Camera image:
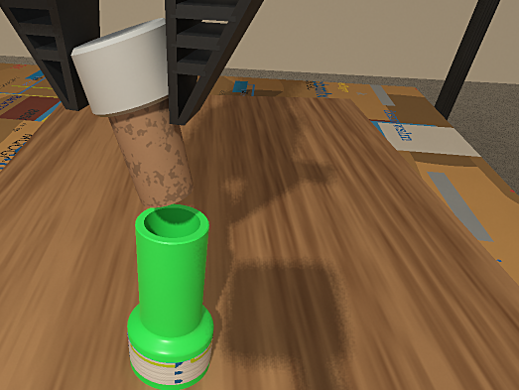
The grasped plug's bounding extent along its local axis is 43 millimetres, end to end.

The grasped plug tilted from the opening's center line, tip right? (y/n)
yes

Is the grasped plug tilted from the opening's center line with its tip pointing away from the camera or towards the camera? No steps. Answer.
towards

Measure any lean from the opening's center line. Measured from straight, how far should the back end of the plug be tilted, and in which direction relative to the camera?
4.3°, toward the camera

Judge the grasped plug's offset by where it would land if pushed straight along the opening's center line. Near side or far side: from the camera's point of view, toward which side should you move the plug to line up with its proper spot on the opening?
Far side
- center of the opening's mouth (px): (172, 222)
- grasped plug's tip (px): (167, 193)
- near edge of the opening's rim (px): (172, 238)
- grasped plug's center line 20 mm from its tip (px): (147, 128)
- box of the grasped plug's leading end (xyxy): [140, 181, 193, 207]
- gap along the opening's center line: 12.8 mm
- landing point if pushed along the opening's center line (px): (166, 229)
